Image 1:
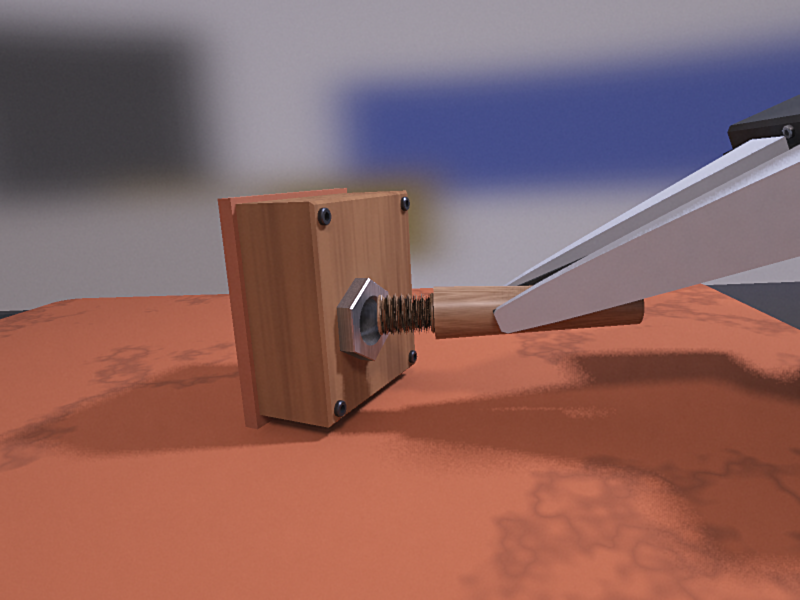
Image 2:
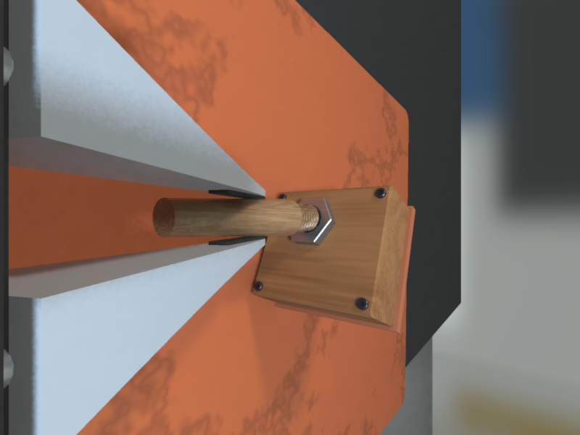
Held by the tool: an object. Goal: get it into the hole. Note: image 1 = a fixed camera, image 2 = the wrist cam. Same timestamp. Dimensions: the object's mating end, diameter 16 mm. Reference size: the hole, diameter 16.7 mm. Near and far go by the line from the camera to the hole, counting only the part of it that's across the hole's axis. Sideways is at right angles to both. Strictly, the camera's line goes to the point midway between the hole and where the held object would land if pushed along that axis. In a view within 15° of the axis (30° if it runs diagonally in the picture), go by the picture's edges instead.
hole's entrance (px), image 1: x=372, y=320
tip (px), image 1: x=379, y=315
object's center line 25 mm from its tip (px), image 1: x=445, y=312
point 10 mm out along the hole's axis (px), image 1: x=395, y=322
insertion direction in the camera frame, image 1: [-0.89, -0.05, 0.45]
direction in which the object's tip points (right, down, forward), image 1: [-1.00, 0.04, 0.08]
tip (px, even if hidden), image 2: x=308, y=217
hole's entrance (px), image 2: x=307, y=219
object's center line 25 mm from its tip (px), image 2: x=282, y=217
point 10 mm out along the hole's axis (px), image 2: x=298, y=212
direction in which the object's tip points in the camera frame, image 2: [0.60, 0.00, 0.80]
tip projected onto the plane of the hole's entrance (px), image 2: x=310, y=219
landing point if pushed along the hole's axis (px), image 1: x=372, y=314
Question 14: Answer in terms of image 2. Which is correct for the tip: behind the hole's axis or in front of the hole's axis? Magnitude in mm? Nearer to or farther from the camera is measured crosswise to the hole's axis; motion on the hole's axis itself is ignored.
in front, 2 mm
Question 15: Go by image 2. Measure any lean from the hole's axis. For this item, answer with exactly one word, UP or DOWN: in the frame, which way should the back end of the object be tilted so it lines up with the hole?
UP
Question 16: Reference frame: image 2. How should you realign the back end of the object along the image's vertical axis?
Tilt it up
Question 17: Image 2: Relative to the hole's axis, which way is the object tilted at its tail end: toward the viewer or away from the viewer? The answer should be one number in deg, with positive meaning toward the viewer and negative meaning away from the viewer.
12
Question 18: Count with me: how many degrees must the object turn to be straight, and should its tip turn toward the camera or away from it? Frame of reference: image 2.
12 degrees, toward the camera.
